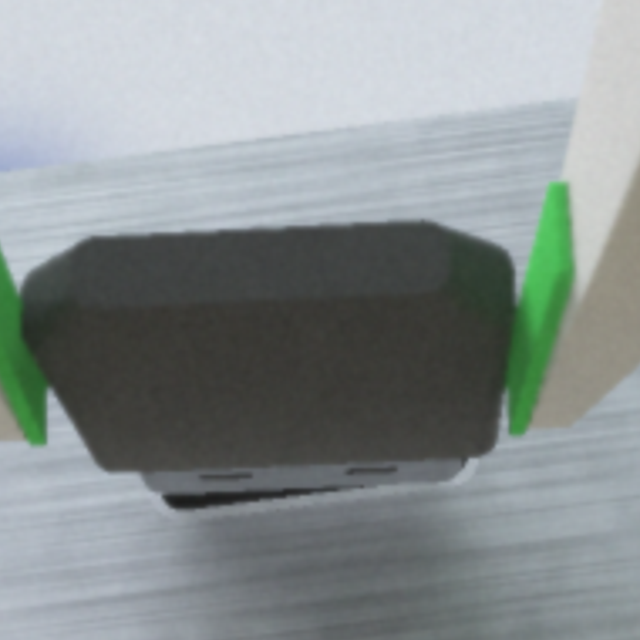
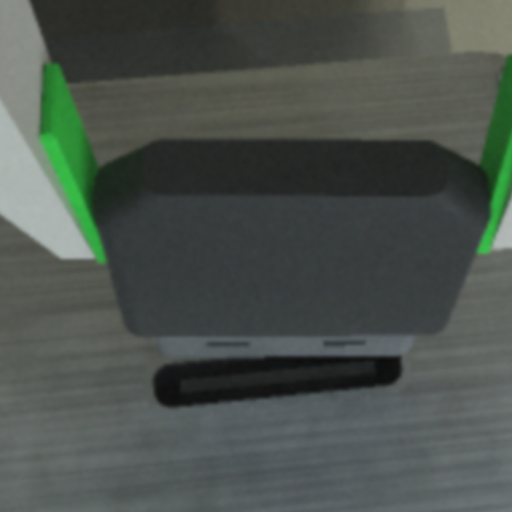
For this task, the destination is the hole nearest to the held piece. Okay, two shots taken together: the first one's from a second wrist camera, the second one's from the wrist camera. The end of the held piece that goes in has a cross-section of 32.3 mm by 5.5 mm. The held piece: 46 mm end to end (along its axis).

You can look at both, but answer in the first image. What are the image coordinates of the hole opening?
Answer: (313, 466)
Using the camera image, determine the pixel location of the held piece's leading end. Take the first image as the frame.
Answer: (301, 463)
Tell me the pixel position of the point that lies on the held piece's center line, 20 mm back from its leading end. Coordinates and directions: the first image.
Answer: (286, 390)
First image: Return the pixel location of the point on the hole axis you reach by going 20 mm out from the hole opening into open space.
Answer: (302, 392)
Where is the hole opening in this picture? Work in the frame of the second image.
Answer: (278, 374)
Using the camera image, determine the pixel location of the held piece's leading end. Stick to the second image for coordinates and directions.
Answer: (285, 336)
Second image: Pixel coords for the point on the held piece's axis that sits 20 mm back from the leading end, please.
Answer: (289, 274)
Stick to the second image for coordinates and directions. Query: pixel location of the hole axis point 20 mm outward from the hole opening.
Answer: (279, 326)
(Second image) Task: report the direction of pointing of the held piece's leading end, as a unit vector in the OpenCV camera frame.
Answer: [-0.06, 0.32, 0.94]
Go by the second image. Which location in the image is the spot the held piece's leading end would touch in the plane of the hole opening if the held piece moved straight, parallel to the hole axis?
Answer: (284, 355)
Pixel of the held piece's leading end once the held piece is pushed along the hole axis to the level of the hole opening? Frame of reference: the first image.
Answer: (306, 490)
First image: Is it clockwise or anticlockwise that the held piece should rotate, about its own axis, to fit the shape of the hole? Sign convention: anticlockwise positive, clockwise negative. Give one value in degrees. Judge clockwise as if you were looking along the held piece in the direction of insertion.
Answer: 5
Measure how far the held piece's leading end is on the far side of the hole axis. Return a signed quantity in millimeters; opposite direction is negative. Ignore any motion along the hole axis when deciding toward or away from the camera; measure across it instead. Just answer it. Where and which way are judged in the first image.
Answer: -2.5
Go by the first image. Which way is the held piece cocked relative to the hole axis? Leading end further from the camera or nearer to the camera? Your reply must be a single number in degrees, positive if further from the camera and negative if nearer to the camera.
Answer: 2
